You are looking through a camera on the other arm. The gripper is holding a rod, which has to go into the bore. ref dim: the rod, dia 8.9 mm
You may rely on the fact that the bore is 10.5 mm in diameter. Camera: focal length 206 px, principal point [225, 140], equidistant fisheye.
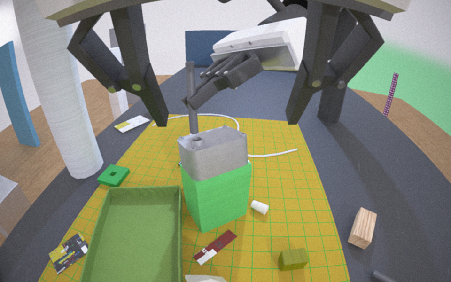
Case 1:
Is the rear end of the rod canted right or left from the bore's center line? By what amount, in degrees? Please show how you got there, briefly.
Tip at [194, 133]
50 mm back along its center line: [190, 84]
If it were straight, that would be at [187, 84]
The difference has a component of 2.9 px right
At about 1.04 px/mm, that's 2.9 / 1.04 = 2.8 mm
Its rear end leans asin(2.8 / 50) = 3° that way, so its tip points left
So: 3 degrees right

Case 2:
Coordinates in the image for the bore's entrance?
[197, 138]

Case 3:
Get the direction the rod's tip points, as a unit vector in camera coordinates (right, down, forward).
[0.03, 0.94, 0.35]

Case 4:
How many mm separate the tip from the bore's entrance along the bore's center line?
4.8 mm

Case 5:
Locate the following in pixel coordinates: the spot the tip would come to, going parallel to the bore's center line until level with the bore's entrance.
[195, 137]
